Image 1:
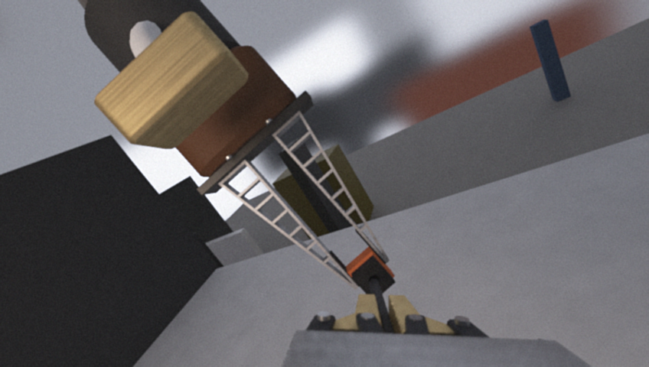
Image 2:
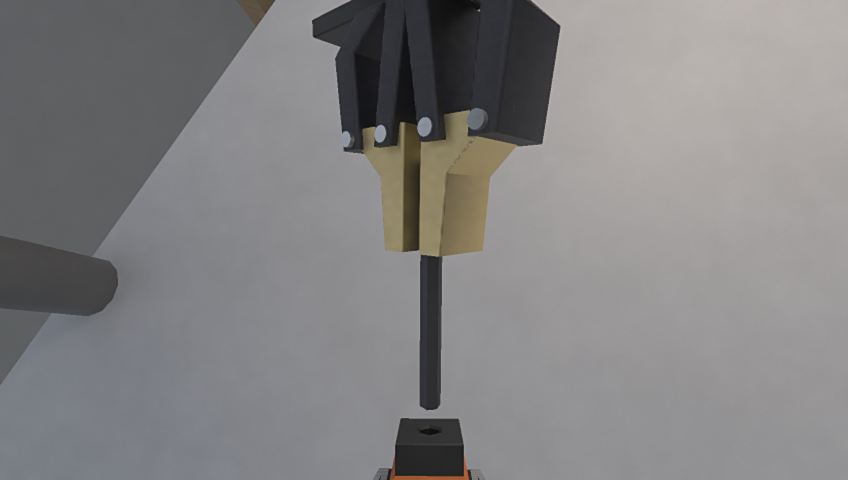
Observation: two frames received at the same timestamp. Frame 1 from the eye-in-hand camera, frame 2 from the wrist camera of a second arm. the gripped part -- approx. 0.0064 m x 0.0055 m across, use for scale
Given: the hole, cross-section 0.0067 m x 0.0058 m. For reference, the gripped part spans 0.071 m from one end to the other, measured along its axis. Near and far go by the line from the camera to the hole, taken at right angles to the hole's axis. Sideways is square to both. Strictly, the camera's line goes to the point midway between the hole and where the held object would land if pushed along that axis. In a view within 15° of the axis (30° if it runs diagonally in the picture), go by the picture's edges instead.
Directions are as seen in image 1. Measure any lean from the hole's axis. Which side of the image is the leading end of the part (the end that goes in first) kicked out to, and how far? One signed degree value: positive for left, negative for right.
-3°

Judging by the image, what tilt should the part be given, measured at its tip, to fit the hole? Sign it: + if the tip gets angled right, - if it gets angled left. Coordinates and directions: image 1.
-3°

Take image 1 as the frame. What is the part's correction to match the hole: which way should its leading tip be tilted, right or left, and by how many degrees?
Left, 3 degrees

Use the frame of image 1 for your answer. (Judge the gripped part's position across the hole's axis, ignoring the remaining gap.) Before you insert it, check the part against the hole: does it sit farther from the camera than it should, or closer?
Closer

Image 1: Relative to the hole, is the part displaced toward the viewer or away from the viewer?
Toward the viewer

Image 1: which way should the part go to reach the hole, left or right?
right

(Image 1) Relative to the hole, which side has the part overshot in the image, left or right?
Left

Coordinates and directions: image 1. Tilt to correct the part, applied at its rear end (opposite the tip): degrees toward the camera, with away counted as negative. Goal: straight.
-8°

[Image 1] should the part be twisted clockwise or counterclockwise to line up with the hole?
counterclockwise

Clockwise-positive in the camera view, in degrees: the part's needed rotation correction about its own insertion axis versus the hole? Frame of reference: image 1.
-19°
